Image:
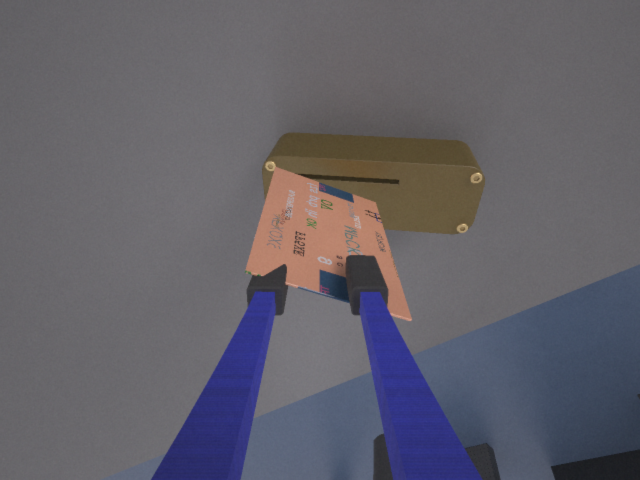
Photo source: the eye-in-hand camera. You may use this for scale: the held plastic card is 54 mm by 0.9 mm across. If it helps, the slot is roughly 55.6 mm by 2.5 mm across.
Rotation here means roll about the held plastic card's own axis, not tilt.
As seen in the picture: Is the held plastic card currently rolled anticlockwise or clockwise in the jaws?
Clockwise
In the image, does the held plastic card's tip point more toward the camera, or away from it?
Away
